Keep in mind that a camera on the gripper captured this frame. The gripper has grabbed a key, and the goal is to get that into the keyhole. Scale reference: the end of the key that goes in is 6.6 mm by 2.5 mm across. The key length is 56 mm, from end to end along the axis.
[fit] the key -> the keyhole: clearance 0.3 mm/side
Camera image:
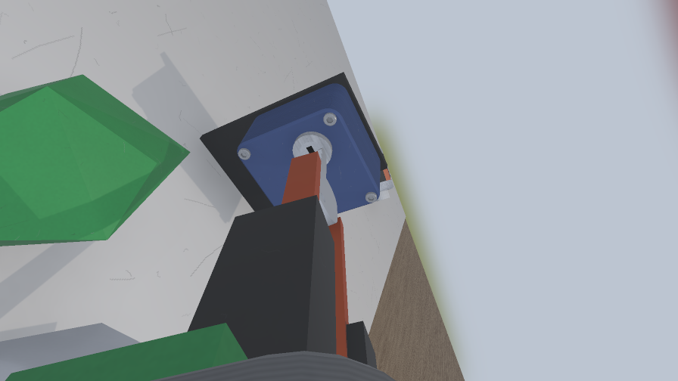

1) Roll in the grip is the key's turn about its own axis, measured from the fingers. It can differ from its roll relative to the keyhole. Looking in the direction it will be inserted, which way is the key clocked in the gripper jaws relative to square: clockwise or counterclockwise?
Counterclockwise

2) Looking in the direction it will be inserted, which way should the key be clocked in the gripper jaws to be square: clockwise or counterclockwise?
Clockwise

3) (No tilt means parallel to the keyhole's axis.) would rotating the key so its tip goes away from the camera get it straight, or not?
no

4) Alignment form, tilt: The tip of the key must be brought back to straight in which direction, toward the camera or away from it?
The tip must be brought back 10° toward the camera.

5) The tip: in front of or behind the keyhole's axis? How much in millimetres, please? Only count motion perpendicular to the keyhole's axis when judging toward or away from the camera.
In front, 3.5 mm

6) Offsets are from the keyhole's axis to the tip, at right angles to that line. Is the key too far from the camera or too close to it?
Too close to the camera, by 3.5 mm.

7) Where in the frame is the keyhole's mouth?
[312, 152]

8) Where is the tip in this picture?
[321, 150]

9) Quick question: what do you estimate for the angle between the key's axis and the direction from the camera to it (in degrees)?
22 degrees

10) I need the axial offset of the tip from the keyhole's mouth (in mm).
1.0 mm

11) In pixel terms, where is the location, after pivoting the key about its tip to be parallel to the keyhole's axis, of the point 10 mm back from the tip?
[319, 160]

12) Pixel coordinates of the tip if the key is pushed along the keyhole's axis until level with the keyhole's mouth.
[321, 149]
